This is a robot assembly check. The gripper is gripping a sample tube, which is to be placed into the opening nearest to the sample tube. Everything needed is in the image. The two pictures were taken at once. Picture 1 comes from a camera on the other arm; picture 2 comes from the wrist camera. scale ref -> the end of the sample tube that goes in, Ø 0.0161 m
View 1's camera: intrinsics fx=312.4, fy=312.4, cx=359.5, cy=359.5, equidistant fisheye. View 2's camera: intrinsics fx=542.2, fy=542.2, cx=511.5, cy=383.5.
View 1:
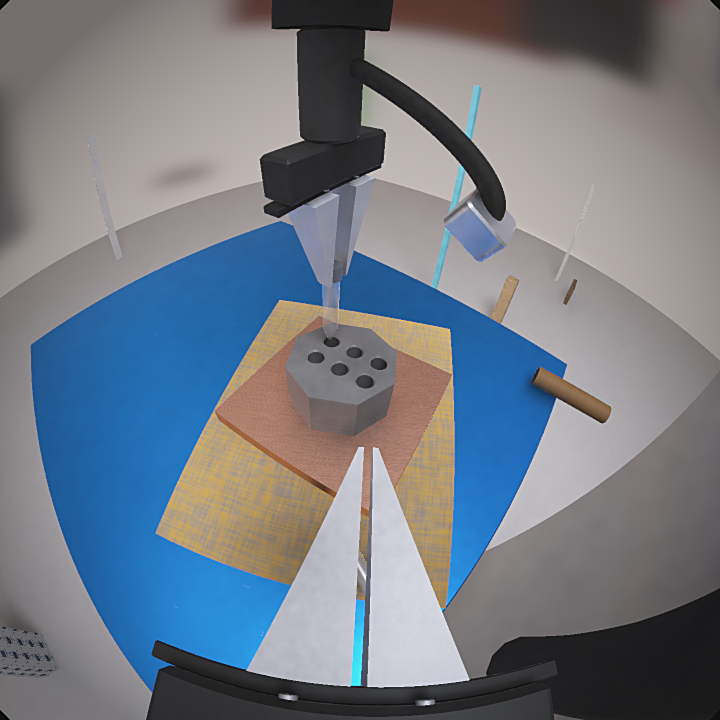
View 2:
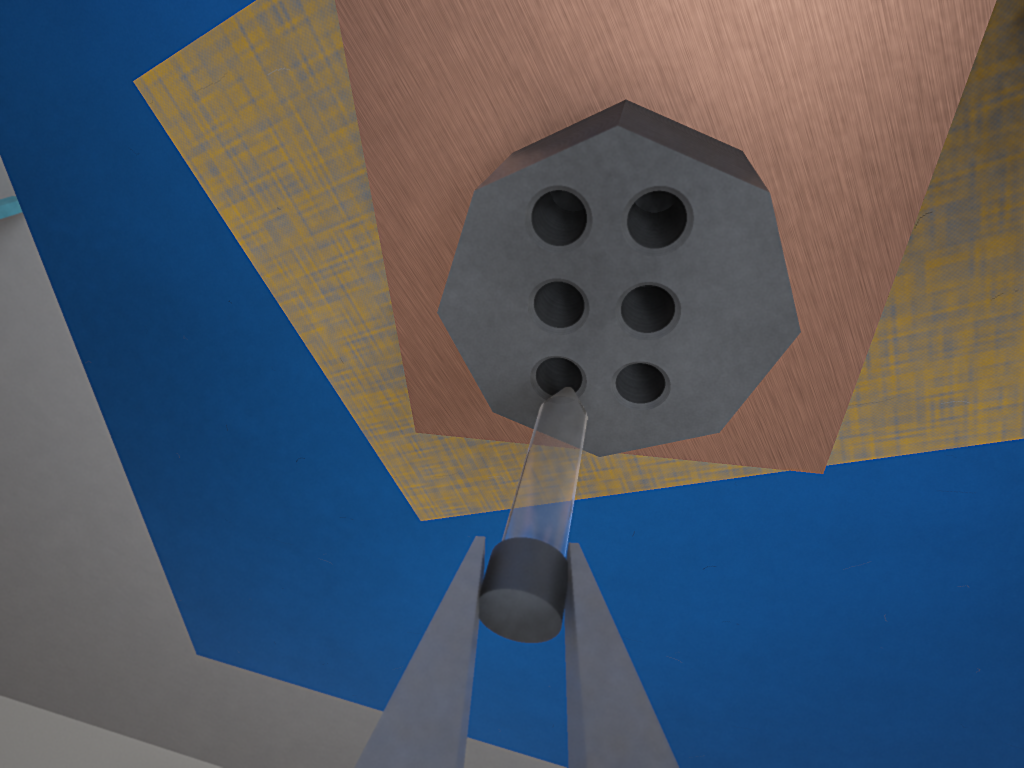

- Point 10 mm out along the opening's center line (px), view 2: (554, 395)
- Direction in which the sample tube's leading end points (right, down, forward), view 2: [0.21, -0.55, 0.81]
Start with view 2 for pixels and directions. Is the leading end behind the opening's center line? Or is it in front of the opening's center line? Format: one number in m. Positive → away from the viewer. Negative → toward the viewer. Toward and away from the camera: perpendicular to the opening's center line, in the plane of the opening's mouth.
-0.0015
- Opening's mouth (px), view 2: (558, 380)
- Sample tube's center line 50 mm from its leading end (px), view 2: (545, 493)
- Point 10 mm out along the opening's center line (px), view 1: (331, 333)
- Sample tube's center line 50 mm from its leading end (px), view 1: (330, 299)
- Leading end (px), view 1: (329, 338)
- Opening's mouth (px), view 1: (331, 340)
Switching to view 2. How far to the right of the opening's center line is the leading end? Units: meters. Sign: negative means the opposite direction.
0.0045
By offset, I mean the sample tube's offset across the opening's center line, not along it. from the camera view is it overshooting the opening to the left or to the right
to the right
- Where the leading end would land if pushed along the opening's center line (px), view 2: (571, 379)
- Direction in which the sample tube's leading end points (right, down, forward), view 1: [-0.08, 0.70, 0.71]
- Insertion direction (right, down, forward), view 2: [0.21, -0.55, 0.81]
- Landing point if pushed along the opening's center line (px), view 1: (329, 343)
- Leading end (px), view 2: (568, 391)
